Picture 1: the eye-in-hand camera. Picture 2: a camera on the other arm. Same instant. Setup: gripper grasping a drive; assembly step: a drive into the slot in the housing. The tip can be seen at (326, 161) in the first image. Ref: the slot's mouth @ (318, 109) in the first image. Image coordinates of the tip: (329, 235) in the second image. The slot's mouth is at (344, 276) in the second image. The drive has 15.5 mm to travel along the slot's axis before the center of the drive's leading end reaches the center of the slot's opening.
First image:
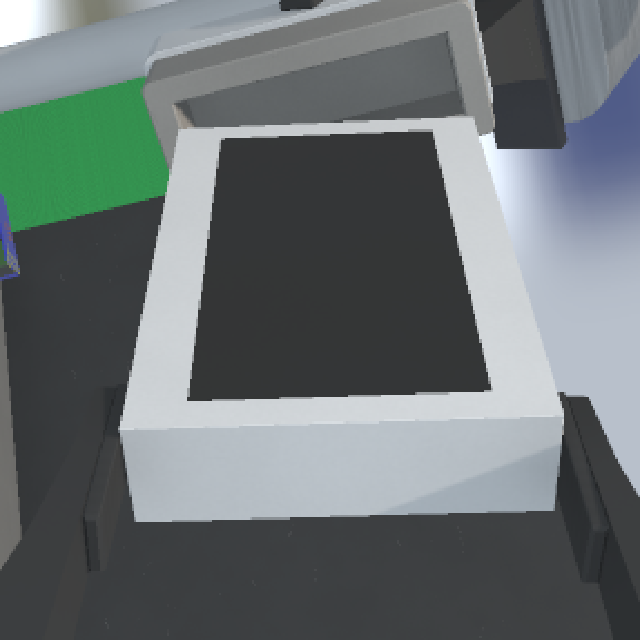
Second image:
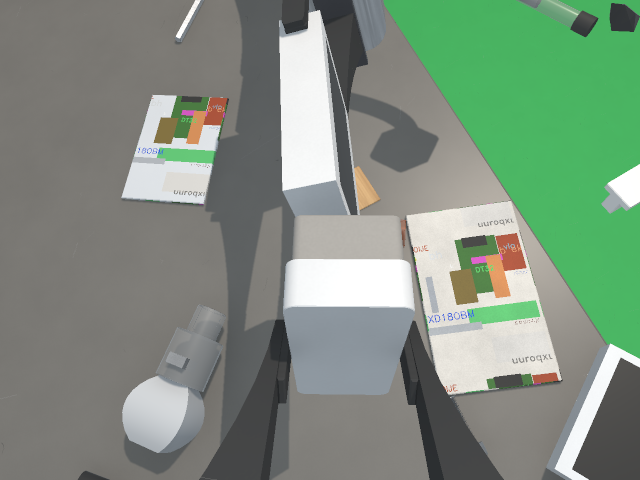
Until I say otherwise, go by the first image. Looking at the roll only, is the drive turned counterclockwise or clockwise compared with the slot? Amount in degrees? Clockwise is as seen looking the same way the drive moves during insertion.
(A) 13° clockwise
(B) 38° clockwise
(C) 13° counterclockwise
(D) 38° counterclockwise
A

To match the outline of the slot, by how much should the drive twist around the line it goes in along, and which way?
Anticlockwise, 13°.

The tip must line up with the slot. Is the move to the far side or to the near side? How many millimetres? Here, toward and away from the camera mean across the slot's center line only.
Near side, 5 mm

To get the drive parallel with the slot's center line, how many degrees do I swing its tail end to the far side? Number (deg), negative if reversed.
-4

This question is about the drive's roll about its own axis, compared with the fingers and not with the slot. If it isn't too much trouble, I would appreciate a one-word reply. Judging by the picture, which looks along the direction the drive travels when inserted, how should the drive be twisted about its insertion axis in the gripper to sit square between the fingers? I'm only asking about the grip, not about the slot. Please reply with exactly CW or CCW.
CW

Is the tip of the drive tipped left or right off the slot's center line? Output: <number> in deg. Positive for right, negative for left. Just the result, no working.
-1

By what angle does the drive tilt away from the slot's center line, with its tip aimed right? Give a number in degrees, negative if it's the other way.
-1
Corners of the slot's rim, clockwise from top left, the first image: (173, 104), (446, 34), (464, 114), (199, 179)
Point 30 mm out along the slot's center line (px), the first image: (318, 170)
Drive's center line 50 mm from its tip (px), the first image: (334, 313)
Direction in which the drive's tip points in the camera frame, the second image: [0.06, 0.83, -0.55]
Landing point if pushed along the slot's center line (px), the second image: (329, 275)
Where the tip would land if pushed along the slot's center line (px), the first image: (326, 130)
